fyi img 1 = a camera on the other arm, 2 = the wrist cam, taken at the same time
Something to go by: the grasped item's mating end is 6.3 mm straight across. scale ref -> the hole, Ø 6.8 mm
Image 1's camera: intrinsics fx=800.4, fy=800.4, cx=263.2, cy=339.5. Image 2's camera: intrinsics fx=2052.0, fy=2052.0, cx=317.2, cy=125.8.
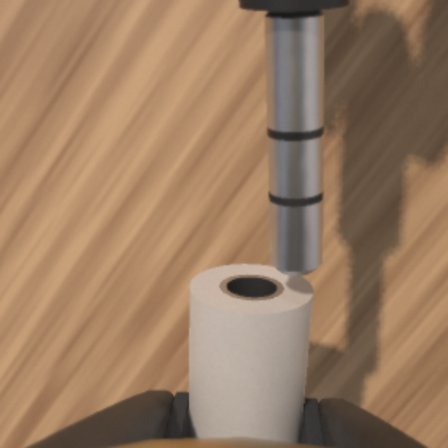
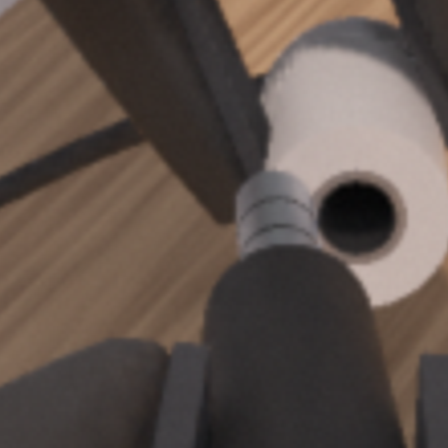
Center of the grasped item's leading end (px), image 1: (296, 268)
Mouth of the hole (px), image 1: (251, 287)
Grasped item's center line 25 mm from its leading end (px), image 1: (294, 55)
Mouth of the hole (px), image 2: (357, 217)
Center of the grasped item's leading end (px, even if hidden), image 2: (274, 204)
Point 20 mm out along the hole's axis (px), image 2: (358, 304)
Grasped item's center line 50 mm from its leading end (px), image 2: (302, 439)
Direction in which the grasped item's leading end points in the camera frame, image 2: [-0.05, -0.24, 0.97]
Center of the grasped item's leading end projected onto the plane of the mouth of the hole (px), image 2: (276, 185)
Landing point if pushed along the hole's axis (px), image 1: (294, 305)

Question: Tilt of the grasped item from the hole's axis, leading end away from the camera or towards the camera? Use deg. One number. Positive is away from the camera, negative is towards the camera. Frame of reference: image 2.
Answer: 3

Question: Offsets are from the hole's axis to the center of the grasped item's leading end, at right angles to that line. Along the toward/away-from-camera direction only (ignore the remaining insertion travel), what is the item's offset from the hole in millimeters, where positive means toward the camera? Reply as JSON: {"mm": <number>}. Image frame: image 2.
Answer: {"mm": 2.5}

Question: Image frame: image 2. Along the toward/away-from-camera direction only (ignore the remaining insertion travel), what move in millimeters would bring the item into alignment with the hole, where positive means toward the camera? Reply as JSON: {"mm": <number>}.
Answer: {"mm": -2.5}

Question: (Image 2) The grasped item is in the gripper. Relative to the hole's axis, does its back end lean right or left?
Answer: Right

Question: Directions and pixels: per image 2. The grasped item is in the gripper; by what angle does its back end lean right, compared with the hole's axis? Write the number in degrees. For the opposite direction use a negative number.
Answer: 4
